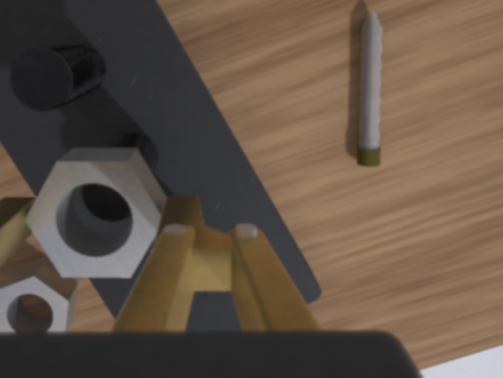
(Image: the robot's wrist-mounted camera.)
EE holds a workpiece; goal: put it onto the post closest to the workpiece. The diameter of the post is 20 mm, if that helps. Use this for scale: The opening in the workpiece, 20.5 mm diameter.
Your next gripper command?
It's lined up and straight, so slide it straight on.
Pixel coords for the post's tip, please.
[111, 193]
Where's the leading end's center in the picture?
[106, 200]
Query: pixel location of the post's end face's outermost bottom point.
[112, 221]
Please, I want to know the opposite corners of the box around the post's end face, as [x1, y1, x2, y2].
[82, 165, 140, 220]
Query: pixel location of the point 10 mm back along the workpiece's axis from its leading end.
[99, 211]
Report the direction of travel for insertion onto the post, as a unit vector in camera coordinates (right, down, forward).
[0.01, -0.16, 0.99]
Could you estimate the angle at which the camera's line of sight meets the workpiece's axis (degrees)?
21 degrees
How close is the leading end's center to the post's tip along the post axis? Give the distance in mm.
7 mm
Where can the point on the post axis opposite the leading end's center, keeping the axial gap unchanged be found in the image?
[106, 200]
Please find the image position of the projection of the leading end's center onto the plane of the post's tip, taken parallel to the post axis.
[111, 193]
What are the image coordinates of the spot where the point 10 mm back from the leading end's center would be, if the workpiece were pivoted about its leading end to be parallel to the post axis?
[99, 211]
